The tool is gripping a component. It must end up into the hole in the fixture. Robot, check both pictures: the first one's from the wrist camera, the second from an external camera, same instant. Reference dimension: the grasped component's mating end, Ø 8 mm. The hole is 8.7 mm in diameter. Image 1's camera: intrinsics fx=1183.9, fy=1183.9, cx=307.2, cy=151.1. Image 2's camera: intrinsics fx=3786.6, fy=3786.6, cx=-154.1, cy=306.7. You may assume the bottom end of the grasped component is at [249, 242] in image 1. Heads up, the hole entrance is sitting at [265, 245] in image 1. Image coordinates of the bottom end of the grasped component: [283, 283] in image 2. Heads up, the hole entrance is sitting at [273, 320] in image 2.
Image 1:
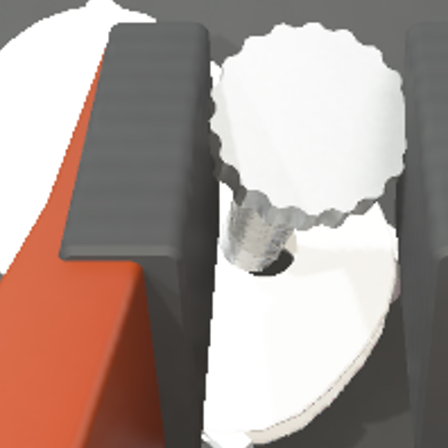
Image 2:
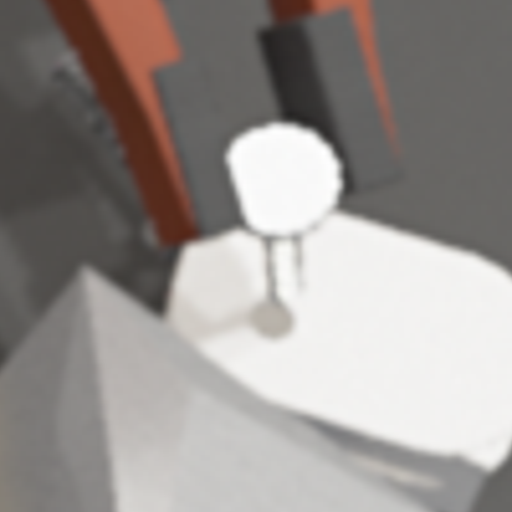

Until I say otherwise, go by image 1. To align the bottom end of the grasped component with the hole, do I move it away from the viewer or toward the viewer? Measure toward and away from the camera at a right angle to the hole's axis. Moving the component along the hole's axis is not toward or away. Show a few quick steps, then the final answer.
Image 1: tip at [249, 242], hole at [265, 245]
Image 2: tip at [283, 283], hole at [273, 320]
Let g be the gap along the axis, d the offset away from image 1's camera, and s the offset to the right in image 1
s ≈ -2.0 mm
In image 1 it looks 0.6 mm out along the axis: 0.28 g + 0.96 d + 0.02 s = 0.6
In image 2 it looks 6.8 mm out along the axis: 0.49 g - 0.58 d - 0.65 s = 6.8
Solving: g = 8.9 mm, d = -1.9 mm
Answer: Away
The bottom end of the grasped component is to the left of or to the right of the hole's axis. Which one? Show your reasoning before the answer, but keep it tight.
Tip at [249, 242], hole at [265, 245]
Gap along the axis ≈ 9.0 mm
Pushed straight in, it lands at [252, 261]
Its miss has a component of 14.8 px to the left
Scale that way ≈ 7.59 px/mm
Offset = 14.8 / 7.59 = 1.9 mm
Answer: Left
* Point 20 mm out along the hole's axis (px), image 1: [259, 197]
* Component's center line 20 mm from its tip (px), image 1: [275, 191]
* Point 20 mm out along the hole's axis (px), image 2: [289, 266]
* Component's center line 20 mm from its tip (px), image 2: [281, 235]
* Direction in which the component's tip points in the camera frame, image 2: [0.12, 0.40, 0.91]
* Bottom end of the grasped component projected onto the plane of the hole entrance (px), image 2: [276, 307]
